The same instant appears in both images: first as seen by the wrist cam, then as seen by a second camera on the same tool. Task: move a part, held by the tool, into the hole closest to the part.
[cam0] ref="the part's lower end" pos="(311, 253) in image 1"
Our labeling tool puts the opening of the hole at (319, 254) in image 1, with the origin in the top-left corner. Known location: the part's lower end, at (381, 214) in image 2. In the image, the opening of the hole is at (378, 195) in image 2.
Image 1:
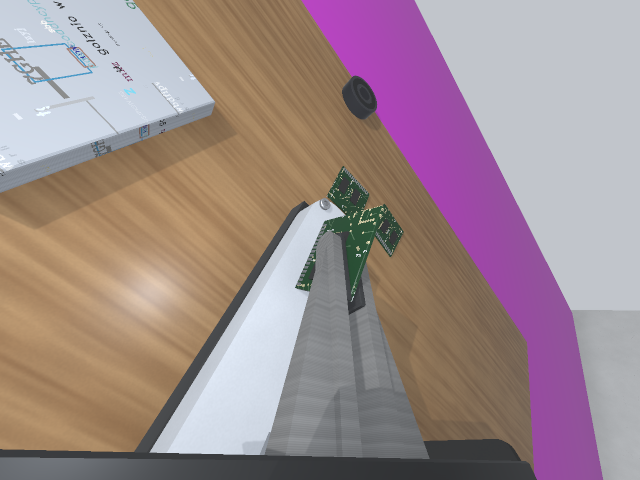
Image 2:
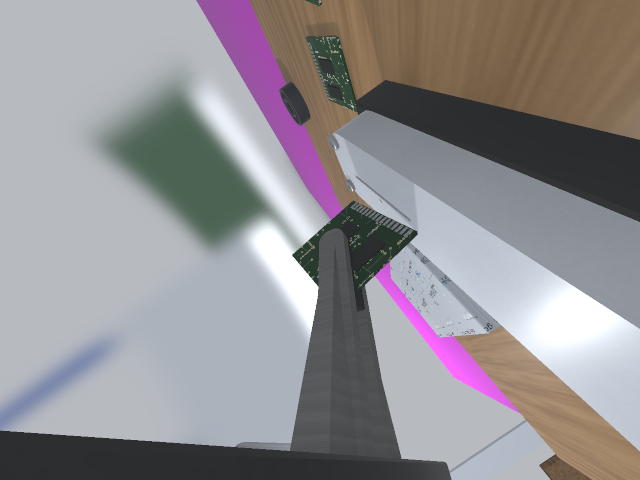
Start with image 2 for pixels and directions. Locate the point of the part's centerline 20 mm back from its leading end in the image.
(344, 248)
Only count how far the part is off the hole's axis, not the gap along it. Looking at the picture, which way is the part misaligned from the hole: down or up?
Down
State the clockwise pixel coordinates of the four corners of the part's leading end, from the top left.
(353, 200), (417, 231), (418, 234), (354, 202)
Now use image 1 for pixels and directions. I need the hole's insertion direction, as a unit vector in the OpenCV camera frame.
[-0.59, 0.23, 0.77]
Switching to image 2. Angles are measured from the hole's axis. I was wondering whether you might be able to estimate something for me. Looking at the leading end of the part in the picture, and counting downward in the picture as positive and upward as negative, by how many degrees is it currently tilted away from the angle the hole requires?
-7°
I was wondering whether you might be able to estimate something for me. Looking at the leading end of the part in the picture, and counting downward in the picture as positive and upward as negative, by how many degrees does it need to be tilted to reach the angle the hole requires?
+7°
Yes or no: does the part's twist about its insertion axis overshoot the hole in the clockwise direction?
No
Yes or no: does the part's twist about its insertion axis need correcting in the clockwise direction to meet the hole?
Yes
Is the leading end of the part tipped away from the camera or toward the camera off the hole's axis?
away
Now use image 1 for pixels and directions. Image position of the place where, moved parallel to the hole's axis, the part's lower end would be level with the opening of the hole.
(307, 254)
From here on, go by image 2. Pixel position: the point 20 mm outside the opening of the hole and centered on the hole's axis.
(336, 224)
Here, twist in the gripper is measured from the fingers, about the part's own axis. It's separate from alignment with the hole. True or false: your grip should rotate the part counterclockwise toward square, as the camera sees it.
True
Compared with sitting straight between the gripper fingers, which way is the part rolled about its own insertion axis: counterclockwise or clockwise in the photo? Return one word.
clockwise
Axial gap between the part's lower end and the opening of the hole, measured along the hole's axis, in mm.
3 mm
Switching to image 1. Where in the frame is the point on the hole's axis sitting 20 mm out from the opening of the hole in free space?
(347, 246)
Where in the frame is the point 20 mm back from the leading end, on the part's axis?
(337, 251)
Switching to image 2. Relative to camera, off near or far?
Far
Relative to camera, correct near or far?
Near
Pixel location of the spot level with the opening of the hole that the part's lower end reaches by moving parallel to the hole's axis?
(387, 210)
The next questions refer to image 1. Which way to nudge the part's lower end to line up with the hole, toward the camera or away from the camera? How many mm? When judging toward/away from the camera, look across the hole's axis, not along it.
7 mm away
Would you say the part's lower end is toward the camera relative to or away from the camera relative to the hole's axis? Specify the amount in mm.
7 mm toward
